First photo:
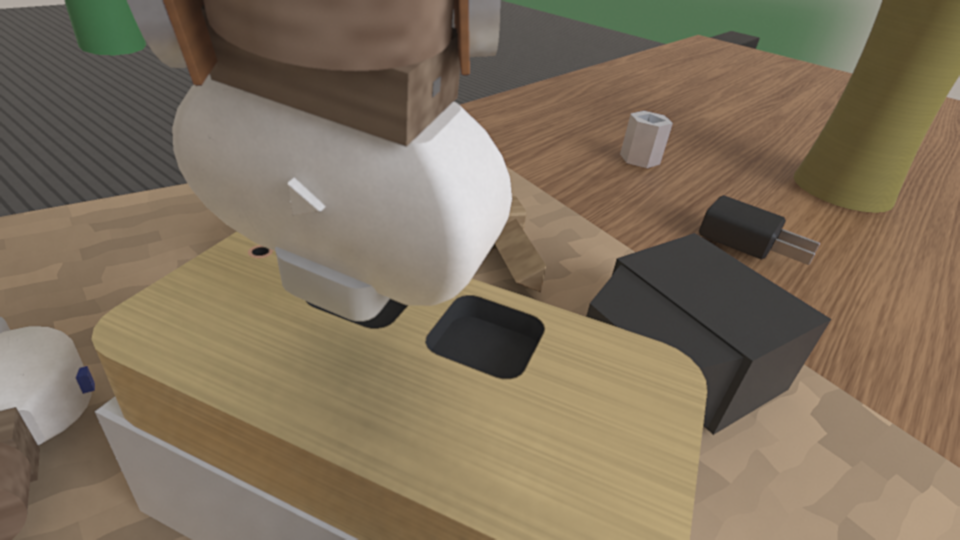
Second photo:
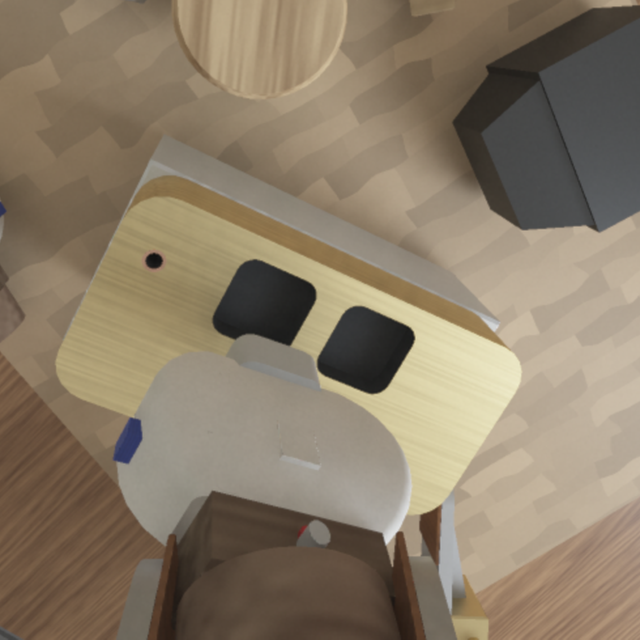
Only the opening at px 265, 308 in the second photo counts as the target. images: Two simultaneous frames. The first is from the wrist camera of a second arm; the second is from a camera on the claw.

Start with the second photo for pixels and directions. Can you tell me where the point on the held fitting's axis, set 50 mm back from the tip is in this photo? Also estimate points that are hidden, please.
(285, 606)
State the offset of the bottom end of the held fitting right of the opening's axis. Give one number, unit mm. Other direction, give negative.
-3.4
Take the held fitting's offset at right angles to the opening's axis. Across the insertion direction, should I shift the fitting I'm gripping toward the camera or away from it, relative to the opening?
I should shift it toward the camera.
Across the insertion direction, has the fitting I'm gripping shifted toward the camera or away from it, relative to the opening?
It has shifted away from the camera.
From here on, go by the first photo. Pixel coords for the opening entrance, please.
(366, 290)
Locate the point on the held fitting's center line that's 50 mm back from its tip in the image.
(333, 24)
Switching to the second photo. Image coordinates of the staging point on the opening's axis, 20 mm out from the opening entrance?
(272, 351)
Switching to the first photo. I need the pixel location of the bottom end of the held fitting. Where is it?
(350, 274)
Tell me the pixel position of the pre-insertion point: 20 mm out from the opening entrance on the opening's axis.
(364, 215)
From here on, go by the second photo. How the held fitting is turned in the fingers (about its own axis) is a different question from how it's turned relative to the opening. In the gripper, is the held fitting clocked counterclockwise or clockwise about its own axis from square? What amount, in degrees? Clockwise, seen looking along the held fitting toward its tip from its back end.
Clockwise, 28°
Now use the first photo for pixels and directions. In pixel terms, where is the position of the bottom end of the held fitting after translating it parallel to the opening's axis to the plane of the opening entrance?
(352, 320)
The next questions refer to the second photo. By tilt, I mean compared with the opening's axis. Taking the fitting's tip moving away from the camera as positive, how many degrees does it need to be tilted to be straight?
9°
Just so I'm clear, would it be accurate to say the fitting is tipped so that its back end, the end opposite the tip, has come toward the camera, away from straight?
No
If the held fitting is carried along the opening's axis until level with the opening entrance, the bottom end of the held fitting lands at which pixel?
(257, 346)
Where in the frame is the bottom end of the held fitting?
(260, 374)
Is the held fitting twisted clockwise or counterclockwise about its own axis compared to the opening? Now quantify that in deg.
Counterclockwise, 1°
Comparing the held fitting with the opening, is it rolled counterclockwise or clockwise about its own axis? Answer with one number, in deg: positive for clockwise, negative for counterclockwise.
-1
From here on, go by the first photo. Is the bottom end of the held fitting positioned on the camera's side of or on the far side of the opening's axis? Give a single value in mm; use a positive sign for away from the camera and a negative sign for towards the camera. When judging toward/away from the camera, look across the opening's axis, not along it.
-10.5
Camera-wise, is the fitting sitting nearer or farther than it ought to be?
nearer
